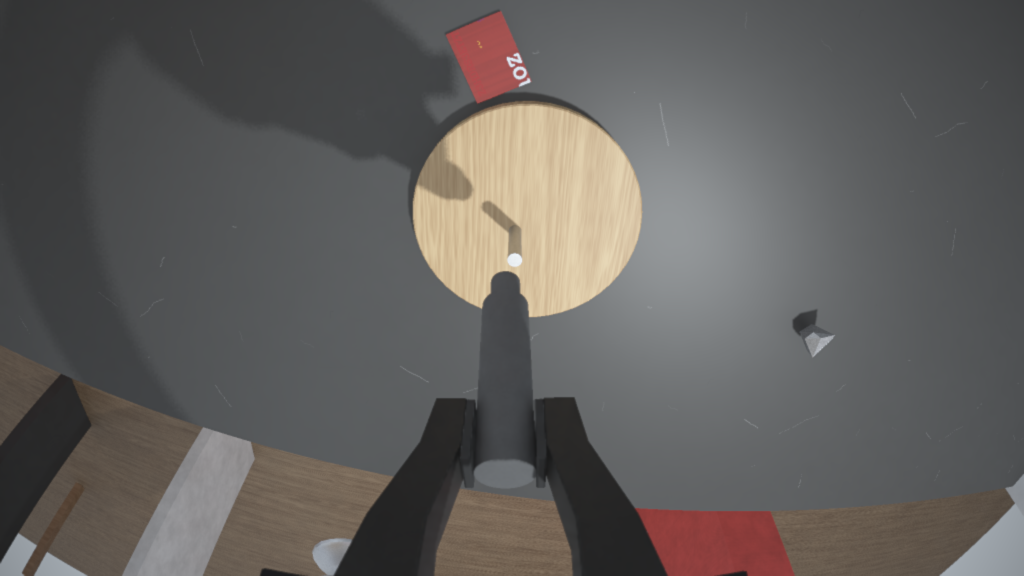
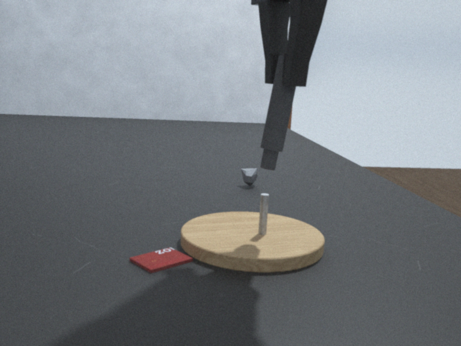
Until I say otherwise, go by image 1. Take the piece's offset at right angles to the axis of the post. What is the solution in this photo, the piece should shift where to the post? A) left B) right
B
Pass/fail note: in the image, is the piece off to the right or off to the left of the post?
Off to the left
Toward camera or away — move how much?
0.7 mm away from the camera.
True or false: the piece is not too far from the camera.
True
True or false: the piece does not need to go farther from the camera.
False
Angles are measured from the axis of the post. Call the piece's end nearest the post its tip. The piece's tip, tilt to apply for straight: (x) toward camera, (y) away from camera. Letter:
y
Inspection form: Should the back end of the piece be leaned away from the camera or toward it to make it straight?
The back end should be leaned 9.0° toward the camera.
